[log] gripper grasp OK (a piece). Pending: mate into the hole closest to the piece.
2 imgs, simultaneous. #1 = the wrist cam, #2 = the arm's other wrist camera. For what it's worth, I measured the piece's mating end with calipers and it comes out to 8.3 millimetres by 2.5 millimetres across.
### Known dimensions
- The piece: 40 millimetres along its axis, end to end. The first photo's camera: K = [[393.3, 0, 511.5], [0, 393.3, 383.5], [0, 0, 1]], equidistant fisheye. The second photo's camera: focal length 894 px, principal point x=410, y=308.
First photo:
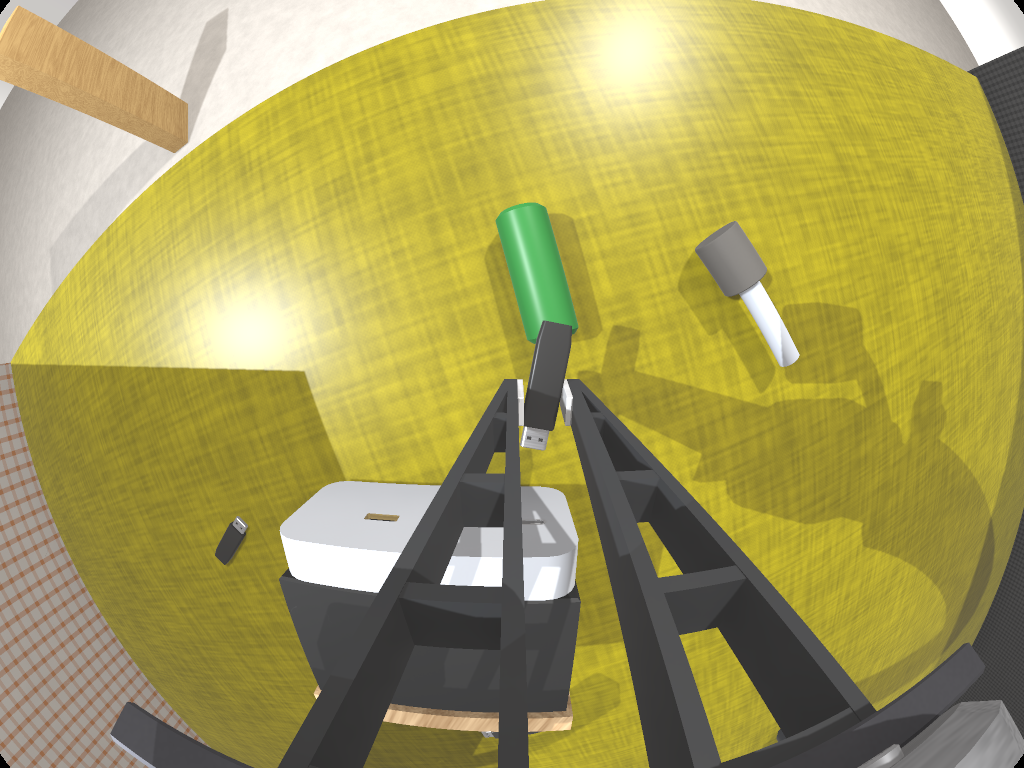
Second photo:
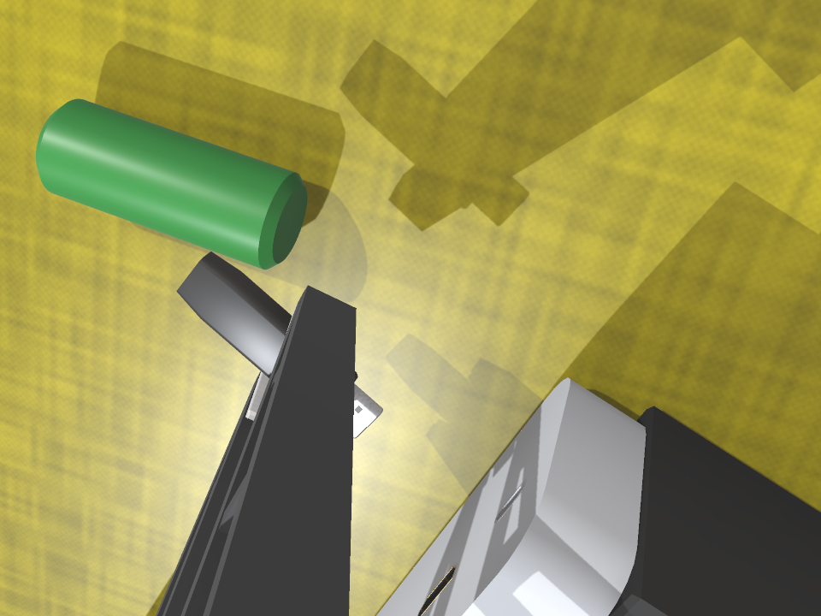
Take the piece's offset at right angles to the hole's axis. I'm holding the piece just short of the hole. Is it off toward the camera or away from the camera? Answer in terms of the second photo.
It's off toward the camera.

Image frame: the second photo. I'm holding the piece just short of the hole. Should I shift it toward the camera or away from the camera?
I should shift it away from the camera.

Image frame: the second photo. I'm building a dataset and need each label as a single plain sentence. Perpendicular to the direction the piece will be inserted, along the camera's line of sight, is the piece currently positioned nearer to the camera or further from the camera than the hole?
It is positioned nearer to the camera.

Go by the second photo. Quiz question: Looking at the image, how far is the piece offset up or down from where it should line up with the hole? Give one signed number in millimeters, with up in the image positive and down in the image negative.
-2 mm

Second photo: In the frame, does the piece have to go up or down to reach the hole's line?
It has to go up in the frame.

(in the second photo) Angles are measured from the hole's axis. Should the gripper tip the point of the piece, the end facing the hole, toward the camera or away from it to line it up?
Toward the camera

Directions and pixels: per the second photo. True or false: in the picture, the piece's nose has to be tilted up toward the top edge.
True

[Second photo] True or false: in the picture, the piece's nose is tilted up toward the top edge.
False
